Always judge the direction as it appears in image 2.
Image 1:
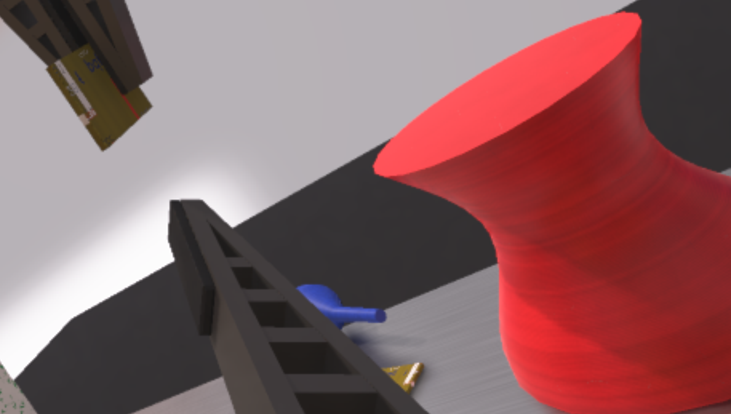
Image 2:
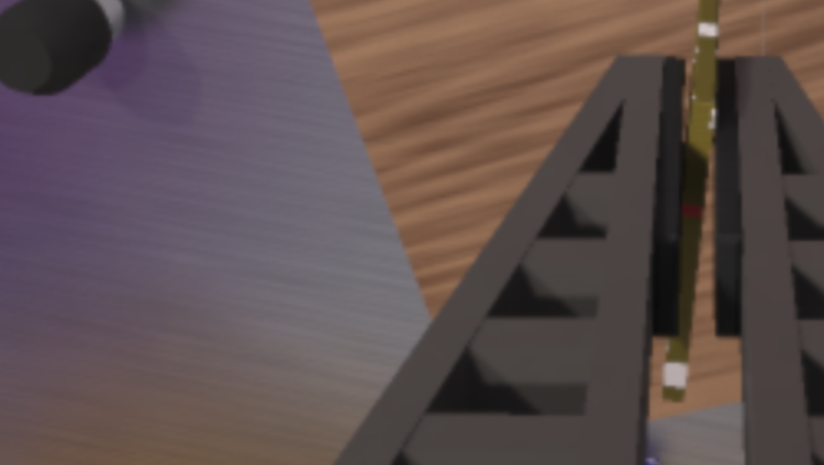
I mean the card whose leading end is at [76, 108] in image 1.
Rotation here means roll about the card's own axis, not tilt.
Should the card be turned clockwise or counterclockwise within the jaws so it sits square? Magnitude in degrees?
counterclockwise, 1°

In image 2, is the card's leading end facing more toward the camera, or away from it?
away
